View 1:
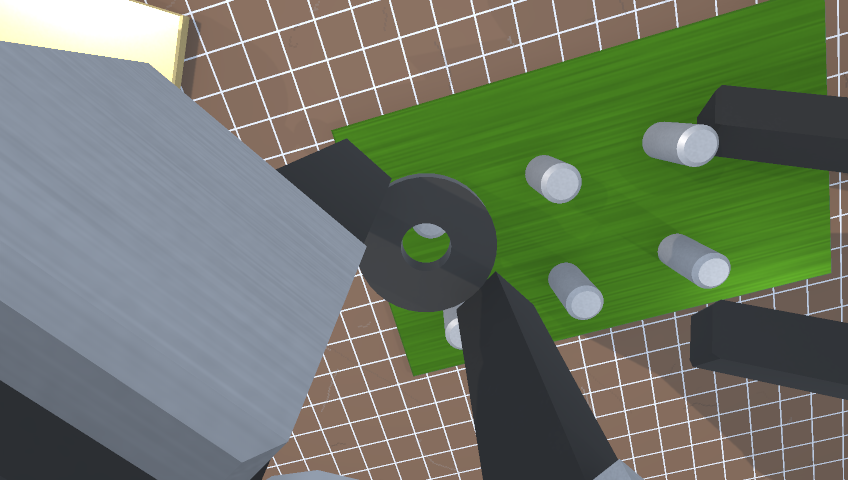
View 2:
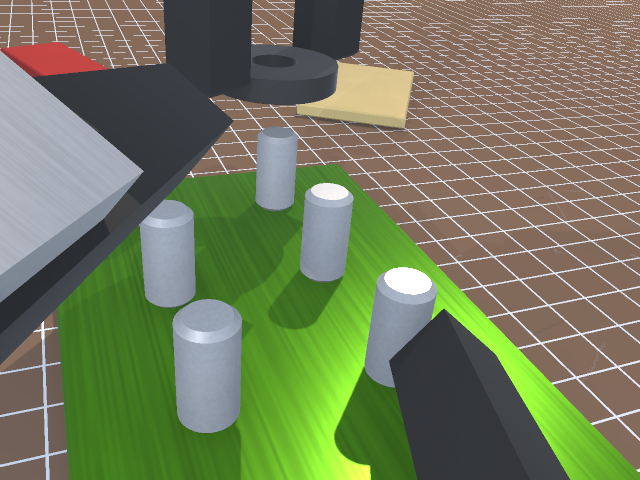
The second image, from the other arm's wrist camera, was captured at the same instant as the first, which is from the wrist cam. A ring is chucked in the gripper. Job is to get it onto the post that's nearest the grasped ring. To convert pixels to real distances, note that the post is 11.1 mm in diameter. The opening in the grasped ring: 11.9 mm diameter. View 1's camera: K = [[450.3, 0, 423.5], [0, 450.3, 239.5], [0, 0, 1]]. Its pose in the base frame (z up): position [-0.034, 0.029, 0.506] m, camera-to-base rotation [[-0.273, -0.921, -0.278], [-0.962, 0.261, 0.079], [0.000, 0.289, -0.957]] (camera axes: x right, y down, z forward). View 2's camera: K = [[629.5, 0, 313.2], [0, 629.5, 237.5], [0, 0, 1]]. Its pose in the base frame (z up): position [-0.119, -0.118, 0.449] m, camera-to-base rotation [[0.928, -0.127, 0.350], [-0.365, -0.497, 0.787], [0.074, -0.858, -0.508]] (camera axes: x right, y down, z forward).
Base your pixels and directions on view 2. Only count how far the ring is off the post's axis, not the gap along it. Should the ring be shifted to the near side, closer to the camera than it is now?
Yes
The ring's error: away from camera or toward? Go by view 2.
Away from the camera.
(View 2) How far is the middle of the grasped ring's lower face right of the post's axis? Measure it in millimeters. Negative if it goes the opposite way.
-1.9
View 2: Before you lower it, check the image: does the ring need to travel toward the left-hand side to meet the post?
No
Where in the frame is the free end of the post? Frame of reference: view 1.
(430, 220)
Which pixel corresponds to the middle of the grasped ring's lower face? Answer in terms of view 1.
(426, 240)
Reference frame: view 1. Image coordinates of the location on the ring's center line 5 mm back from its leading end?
(426, 246)
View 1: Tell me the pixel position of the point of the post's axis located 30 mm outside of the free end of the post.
(433, 255)
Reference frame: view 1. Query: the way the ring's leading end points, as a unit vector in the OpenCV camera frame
[0.00, -0.29, 0.96]
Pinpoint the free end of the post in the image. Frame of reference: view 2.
(277, 132)
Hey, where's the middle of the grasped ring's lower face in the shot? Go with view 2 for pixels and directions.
(273, 84)
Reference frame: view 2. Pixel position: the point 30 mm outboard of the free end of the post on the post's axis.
(283, 18)
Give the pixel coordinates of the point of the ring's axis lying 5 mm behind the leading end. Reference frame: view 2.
(273, 65)
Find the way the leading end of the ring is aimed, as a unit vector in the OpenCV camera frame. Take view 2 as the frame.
[-0.07, 0.86, 0.51]
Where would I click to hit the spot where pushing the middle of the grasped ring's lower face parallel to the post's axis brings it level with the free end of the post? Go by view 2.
(271, 130)
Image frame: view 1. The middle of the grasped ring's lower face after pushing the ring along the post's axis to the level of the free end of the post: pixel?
(425, 226)
